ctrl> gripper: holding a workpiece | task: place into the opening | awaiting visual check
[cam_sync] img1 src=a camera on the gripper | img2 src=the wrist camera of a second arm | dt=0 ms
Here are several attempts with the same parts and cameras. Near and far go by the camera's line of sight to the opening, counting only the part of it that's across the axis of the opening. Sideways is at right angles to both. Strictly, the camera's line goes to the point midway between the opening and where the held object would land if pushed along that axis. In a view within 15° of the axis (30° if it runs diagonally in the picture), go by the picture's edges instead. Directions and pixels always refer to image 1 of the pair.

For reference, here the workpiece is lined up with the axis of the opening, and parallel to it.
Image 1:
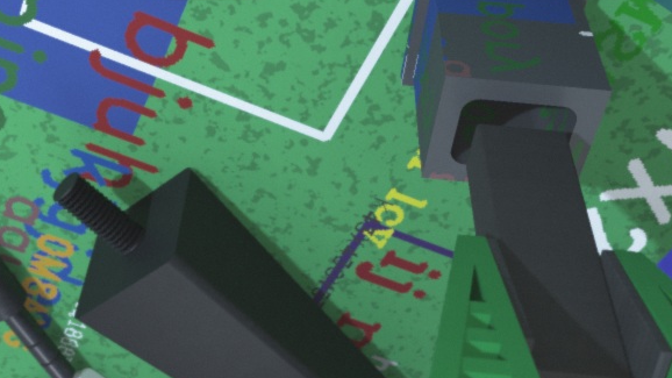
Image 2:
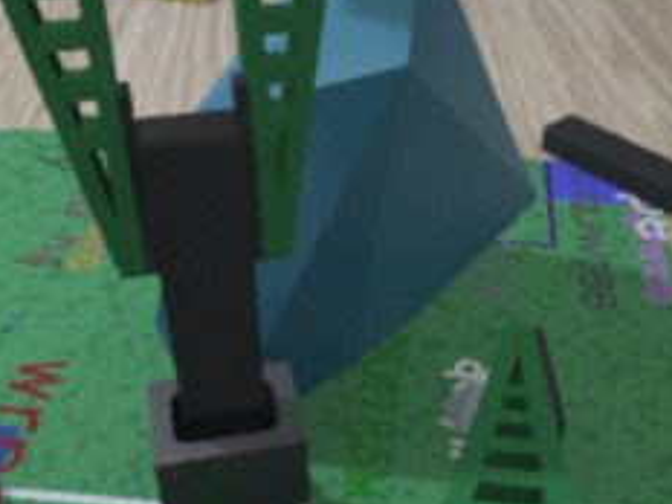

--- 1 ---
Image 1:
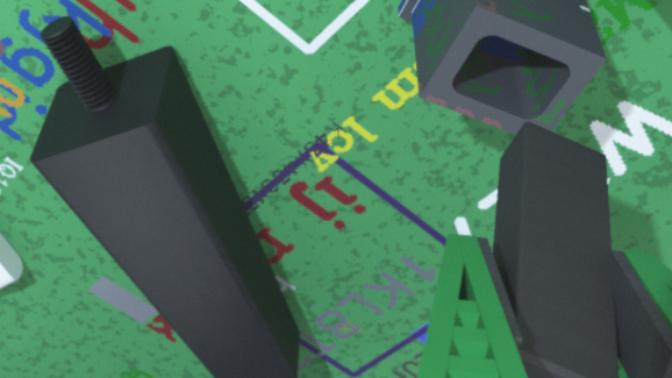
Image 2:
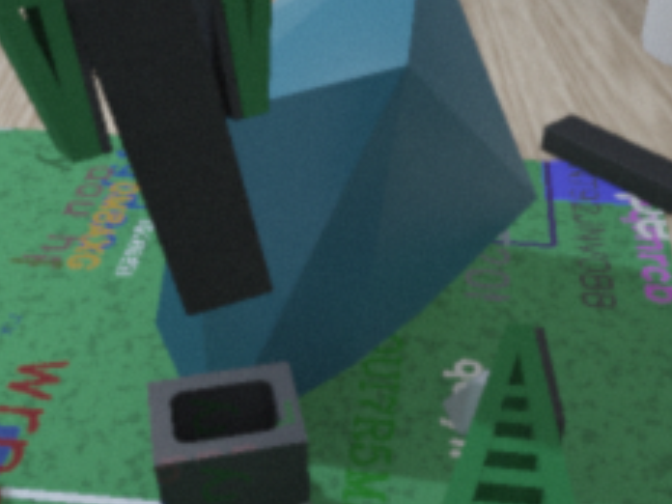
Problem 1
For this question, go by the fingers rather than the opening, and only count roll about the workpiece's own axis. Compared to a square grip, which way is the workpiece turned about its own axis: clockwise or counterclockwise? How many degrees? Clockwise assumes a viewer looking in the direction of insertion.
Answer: Clockwise, 15°
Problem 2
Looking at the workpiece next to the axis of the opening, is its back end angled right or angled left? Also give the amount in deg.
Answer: Left, 8°

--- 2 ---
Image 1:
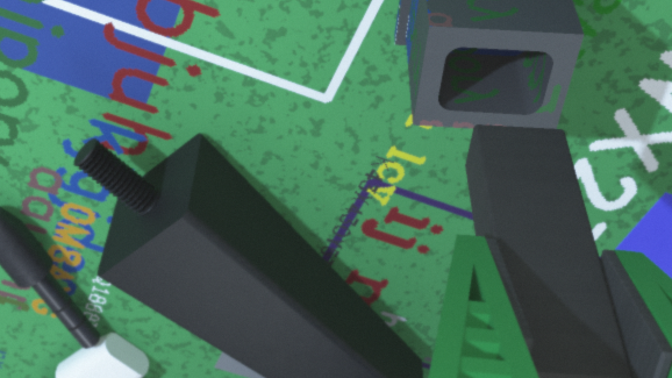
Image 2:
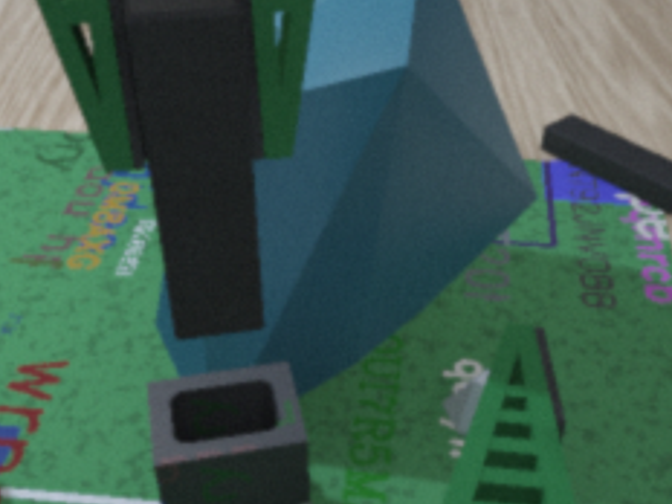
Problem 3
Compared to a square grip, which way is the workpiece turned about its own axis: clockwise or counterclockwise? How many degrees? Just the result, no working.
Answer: Counterclockwise, 2°
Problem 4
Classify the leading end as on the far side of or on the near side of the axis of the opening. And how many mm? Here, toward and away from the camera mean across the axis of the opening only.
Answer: Near side, 0.4 mm
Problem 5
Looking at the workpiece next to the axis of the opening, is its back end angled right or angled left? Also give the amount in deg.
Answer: 0°

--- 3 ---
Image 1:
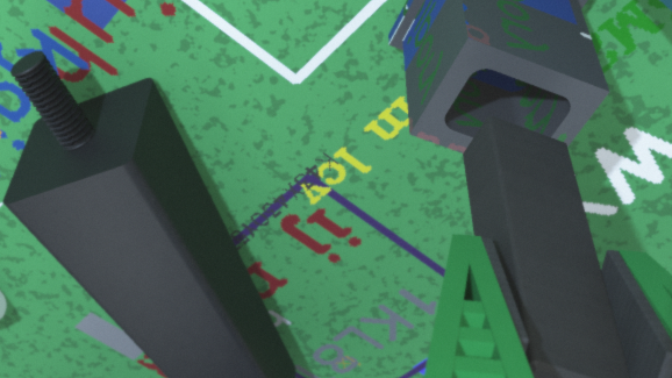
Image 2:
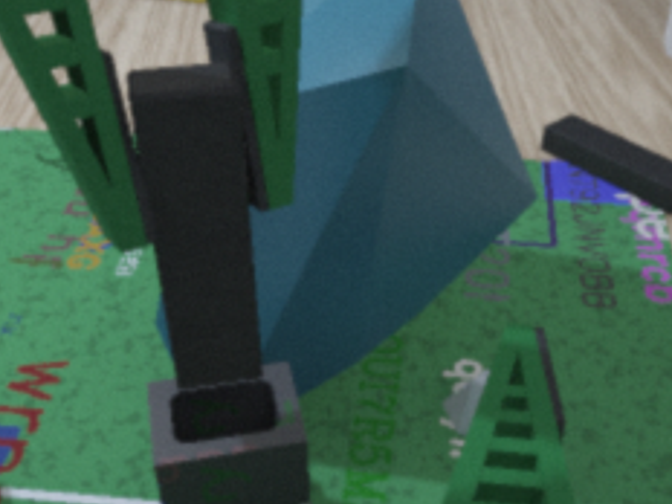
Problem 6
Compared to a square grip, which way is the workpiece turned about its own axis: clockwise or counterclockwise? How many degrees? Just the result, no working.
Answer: Clockwise, 17°
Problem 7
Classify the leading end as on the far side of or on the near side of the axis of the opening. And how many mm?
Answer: Near side, 0.2 mm
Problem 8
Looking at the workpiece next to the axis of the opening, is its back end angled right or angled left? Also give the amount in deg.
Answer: 0°

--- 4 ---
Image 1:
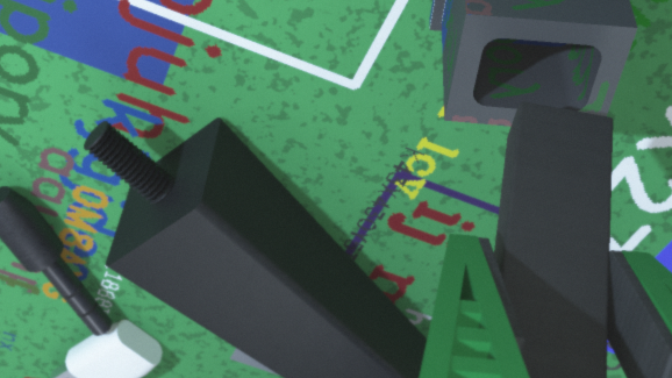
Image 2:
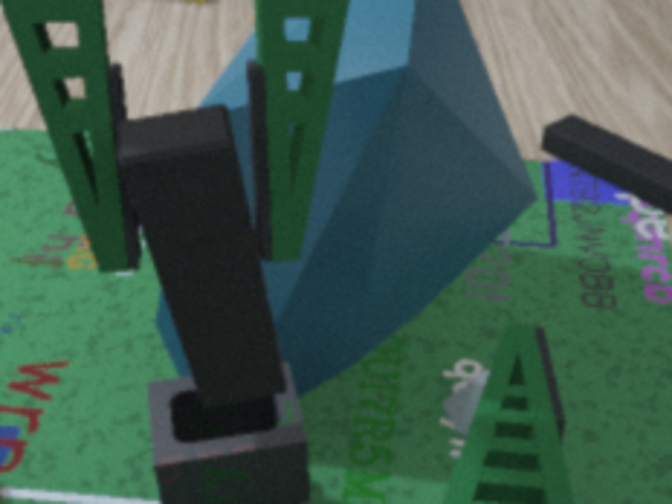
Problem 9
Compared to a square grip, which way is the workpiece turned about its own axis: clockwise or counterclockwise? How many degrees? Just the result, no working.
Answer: Counterclockwise, 1°
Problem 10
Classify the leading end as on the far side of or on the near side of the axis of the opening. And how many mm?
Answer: Far side, 4.0 mm
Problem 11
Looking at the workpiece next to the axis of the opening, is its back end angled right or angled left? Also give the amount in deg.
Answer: Left, 9°

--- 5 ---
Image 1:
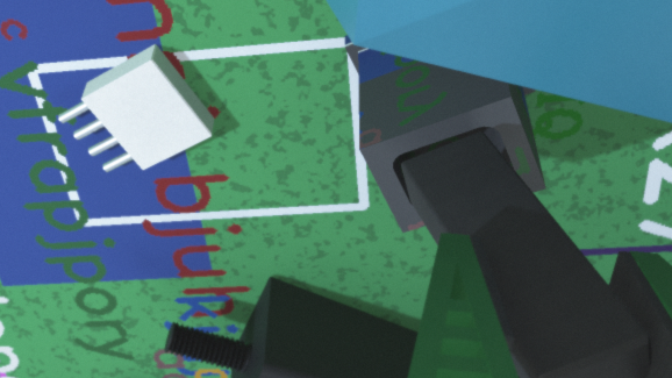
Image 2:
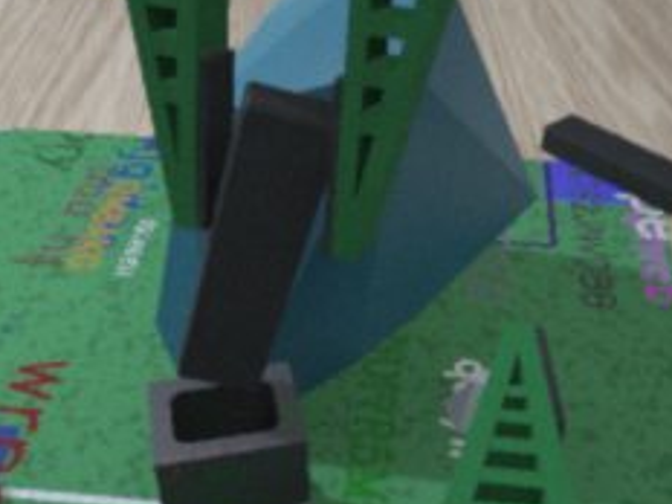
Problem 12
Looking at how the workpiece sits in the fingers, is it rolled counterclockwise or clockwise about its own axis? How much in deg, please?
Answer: Counterclockwise, 22°
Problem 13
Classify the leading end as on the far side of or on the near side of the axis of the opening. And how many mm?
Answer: Near side, 5.0 mm
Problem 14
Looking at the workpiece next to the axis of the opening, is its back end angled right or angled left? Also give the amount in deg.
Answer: Right, 17°
